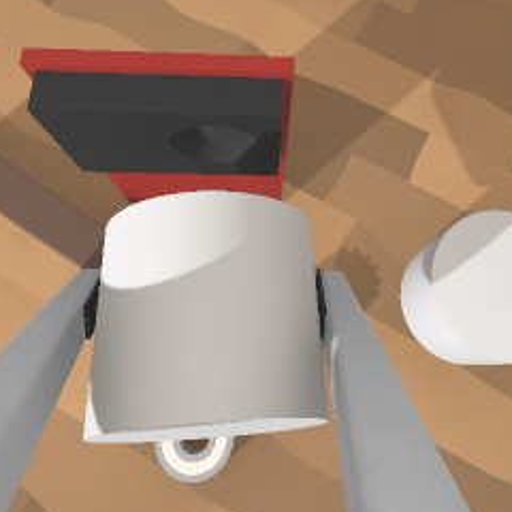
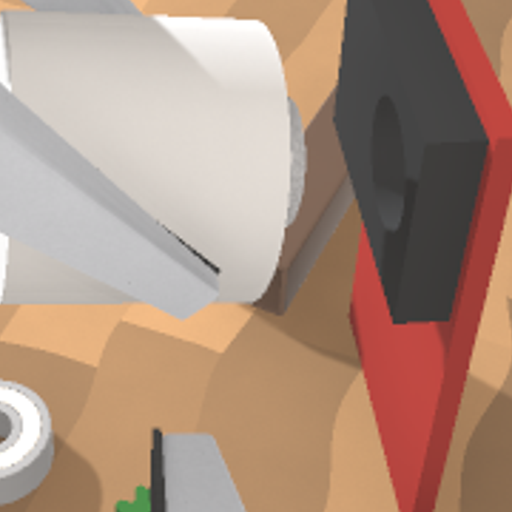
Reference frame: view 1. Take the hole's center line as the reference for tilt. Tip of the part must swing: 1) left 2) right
2
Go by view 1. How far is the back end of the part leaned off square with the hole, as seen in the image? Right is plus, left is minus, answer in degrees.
3°
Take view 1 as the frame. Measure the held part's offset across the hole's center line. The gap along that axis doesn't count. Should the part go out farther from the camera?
Yes
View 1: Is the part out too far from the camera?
No
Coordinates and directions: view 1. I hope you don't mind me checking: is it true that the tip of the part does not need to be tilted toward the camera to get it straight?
No
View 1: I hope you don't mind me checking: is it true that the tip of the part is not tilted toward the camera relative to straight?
Yes
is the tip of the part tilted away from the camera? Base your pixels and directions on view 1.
yes
